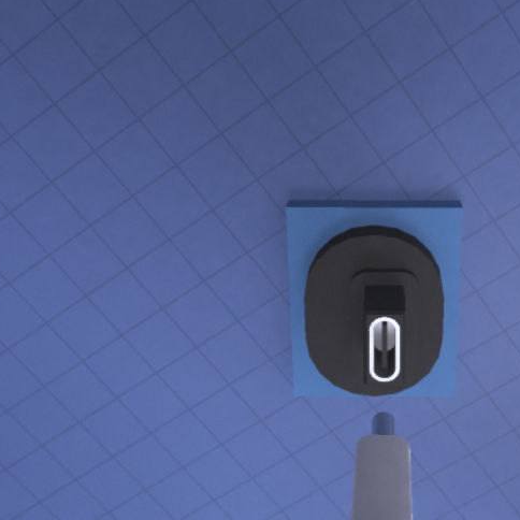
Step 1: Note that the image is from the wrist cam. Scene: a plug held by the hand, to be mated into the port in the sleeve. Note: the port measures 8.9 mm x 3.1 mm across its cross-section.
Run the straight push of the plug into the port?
Yes. It's lined up and straight, so push it straight in.
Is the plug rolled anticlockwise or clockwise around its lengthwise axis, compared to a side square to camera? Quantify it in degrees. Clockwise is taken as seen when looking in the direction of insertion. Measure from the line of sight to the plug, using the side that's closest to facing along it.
1° anticlockwise
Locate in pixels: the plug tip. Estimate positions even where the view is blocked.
(383, 441)
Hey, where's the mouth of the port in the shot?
(384, 349)
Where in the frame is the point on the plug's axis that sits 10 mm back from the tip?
(382, 511)
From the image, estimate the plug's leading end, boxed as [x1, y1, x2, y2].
[372, 410, 395, 471]
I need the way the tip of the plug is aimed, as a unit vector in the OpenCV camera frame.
[0.02, -0.36, 0.93]
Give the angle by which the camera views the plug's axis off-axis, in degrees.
39
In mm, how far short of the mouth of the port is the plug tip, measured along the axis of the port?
19.4 mm
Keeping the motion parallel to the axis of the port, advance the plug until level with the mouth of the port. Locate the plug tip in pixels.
(383, 348)
